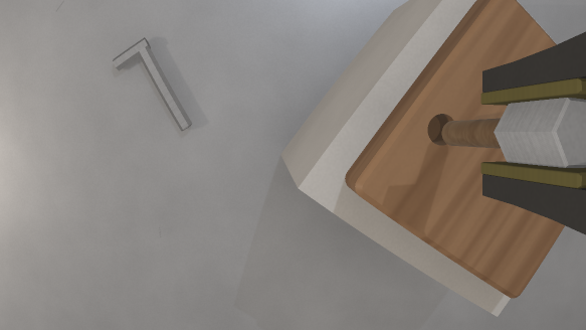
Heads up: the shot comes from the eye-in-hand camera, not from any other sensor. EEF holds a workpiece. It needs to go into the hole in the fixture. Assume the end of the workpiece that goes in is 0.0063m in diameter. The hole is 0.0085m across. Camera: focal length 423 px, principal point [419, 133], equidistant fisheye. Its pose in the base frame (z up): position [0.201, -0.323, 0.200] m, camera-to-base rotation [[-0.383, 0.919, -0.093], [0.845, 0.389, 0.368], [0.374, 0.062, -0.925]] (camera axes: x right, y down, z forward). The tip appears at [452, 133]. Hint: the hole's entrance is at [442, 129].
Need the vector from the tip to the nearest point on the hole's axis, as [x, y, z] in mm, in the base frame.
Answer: [-0.4, -0.6, 0.0]
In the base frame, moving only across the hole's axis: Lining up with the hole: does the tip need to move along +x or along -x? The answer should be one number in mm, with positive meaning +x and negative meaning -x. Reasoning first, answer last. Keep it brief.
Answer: Move down in the image ≈ -0.6 mm, along [0.96, 0.28, 0.00]
Move farther from the camera ≈ -0.5 mm, along [-0.28, 0.96, 0.00]
x: -0.6 × 0.96 + -0.5 × -0.28 = -0.4 mm
Answer: -0.4
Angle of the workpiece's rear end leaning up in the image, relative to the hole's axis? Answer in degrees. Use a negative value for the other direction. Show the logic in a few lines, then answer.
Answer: Tip at [452, 133]
30 mm back along its center line: [524, 133]
If it were straight, that would be at [522, 143]
The difference has a component of 10.0 px up in the image
At about 5.19 px/mm, that's 10.0 / 5.19 = 1.9 mm
Its rear end leans asin(1.9 / 30) = 4° that way, so its tip points down in the image
Answer: 4
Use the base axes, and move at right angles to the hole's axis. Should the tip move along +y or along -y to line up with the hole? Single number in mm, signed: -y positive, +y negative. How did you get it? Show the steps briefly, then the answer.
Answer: Move down in the image ≈ -0.6 mm, along [0.96, 0.28, 0.00]
Move farther from the camera ≈ -0.5 mm, along [-0.28, 0.96, 0.00]
y: -0.6 × 0.28 + -0.5 × 0.96 = -0.6 mm
Answer: 0.6
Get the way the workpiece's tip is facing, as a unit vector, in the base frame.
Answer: [0.06, 0.01, -1.00]
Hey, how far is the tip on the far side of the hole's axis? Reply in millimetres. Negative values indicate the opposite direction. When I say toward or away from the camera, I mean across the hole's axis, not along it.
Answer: 0.5
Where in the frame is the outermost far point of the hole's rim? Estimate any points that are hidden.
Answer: [456, 131]
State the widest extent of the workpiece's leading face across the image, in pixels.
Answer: 25 px
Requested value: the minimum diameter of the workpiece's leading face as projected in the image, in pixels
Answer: 22 px
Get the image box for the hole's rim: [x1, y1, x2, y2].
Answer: [427, 113, 456, 145]
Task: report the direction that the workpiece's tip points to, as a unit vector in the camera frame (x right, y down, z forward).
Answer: [-0.39, 0.00, 0.92]
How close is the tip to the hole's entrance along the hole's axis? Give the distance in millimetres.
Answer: 5.7 mm
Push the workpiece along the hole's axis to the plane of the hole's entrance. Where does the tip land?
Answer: [443, 132]
